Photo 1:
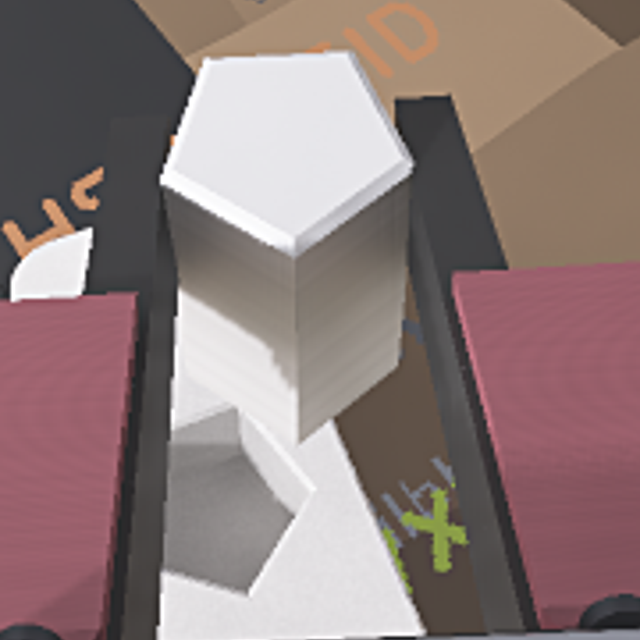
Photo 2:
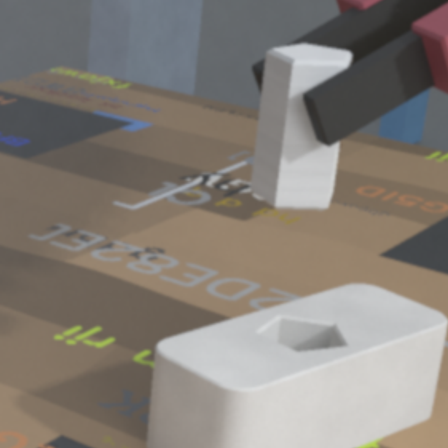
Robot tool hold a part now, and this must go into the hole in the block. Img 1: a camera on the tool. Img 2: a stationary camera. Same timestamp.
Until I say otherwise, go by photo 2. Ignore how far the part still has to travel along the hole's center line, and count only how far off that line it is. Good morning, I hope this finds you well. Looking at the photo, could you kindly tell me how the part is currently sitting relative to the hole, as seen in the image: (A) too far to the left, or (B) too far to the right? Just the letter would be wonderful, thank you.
A
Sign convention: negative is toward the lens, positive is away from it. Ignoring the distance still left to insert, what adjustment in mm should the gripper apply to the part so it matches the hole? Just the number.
-9
